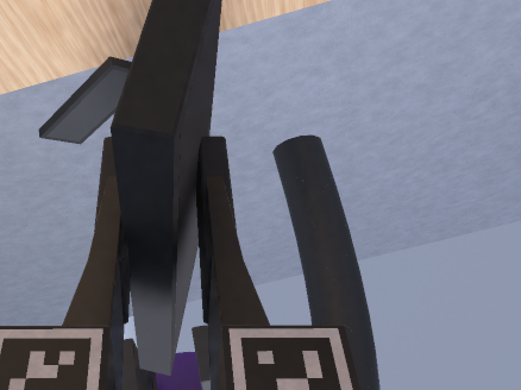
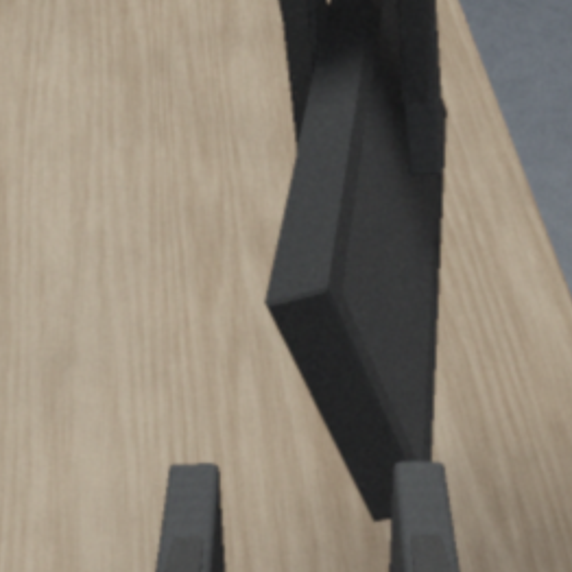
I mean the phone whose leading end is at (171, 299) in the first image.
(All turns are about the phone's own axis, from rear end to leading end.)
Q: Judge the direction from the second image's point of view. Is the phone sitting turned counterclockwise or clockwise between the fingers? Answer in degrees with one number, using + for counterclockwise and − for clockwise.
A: 13
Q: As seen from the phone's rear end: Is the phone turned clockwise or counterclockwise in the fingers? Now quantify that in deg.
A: Clockwise, 13°
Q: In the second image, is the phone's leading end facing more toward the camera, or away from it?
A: Toward
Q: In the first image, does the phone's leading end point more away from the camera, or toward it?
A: Away
